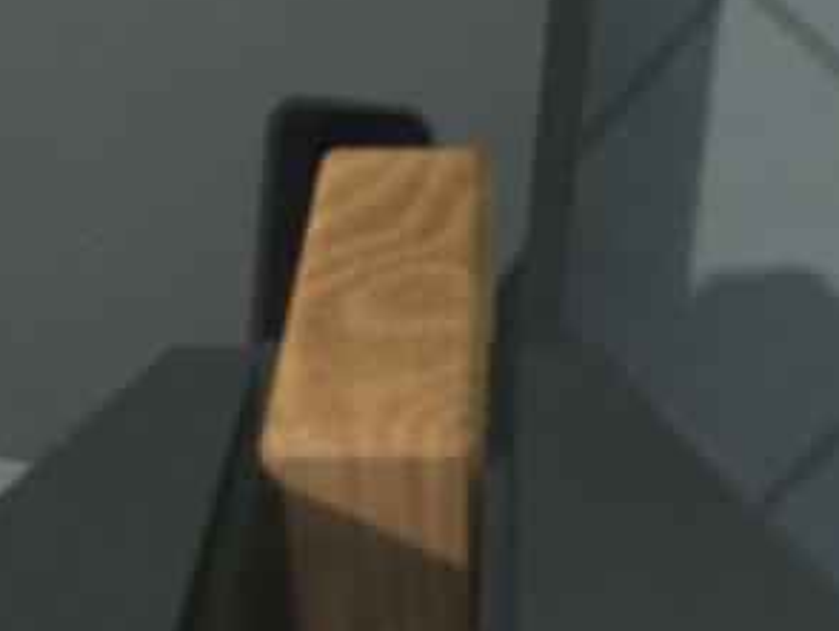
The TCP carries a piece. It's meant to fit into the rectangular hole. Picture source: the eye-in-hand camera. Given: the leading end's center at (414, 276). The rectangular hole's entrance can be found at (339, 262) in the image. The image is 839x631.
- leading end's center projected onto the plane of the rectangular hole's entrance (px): (451, 267)
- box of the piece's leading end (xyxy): [338, 154, 481, 384]
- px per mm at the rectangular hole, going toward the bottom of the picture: 10.6
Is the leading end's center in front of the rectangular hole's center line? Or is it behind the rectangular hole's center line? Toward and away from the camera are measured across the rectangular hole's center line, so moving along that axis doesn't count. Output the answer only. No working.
in front
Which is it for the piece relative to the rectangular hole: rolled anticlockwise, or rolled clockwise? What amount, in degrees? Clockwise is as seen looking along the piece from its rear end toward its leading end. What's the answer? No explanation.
anticlockwise, 1.5 degrees
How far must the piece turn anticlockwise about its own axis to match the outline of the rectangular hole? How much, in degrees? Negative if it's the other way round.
-1.5
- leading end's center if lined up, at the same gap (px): (294, 270)
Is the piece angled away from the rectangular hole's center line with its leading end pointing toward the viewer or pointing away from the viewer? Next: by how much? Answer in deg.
away, 7.7 degrees
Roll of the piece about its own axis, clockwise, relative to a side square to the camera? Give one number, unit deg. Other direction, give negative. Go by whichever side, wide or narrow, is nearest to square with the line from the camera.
-7.0
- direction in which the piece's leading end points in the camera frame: [0.00, -0.58, 0.82]
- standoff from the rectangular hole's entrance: 10.1 mm
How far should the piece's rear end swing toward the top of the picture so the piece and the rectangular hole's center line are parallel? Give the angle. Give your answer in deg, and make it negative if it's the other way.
33.9
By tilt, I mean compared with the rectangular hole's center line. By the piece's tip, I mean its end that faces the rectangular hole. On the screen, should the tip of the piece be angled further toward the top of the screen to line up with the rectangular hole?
No
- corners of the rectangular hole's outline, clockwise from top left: (275, 101), (432, 116), (403, 424), (251, 399)
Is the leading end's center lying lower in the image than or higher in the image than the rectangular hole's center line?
lower
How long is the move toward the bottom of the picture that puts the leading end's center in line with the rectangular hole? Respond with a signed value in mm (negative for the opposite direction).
-2.7
